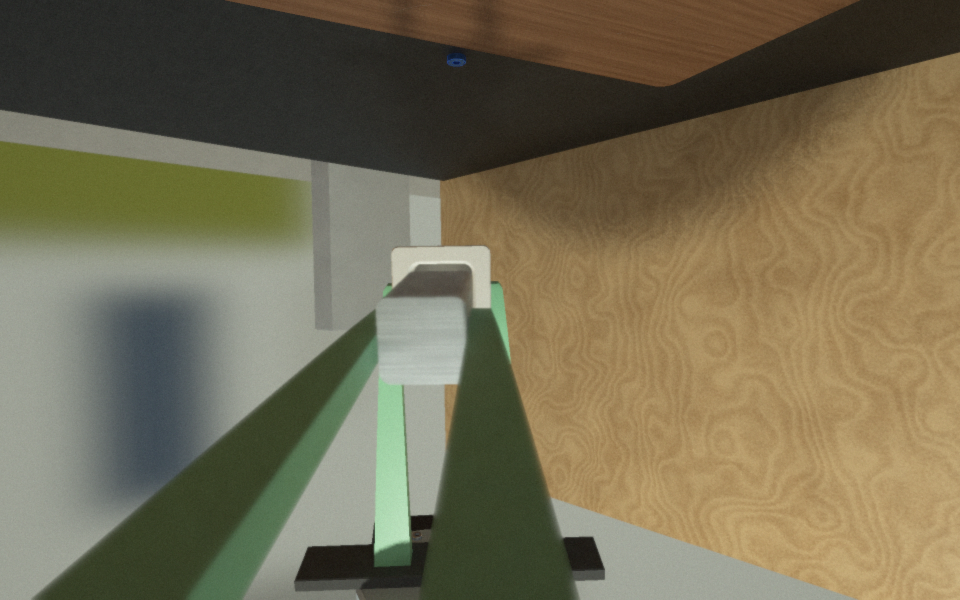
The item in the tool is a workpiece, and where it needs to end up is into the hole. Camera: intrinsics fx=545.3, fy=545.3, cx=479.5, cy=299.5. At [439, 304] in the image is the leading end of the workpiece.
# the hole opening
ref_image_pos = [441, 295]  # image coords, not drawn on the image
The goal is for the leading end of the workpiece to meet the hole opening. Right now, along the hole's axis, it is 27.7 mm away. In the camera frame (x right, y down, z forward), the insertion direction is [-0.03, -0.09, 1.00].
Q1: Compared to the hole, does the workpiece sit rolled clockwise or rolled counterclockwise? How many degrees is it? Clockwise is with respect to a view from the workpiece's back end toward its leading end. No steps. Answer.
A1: 0 degrees
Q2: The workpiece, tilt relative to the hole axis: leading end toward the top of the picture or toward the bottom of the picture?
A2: Up
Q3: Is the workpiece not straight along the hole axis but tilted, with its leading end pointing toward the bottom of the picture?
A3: No
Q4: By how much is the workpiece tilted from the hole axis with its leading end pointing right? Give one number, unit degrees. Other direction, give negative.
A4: 3
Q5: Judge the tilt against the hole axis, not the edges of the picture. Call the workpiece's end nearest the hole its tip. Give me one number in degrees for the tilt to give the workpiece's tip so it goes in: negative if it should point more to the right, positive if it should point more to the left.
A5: +3°
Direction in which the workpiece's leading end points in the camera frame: [0.02, -0.19, 0.98]
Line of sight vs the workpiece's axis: 13 degrees
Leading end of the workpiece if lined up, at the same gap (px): [438, 302]
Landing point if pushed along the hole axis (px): [442, 296]
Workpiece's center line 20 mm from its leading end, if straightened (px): [436, 311]
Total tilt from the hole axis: 6 degrees
